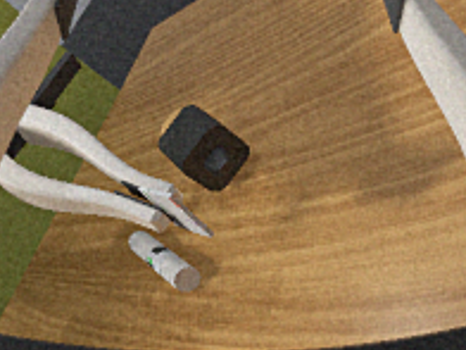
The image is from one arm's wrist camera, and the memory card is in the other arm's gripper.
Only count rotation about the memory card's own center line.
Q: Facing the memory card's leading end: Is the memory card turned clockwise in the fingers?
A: Yes
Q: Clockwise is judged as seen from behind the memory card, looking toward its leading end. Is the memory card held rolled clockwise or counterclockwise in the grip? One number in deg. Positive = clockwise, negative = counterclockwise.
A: -9
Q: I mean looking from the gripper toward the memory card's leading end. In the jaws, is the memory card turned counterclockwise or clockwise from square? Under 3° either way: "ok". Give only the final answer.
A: Counterclockwise
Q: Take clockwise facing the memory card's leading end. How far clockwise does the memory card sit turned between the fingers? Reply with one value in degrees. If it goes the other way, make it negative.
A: 9
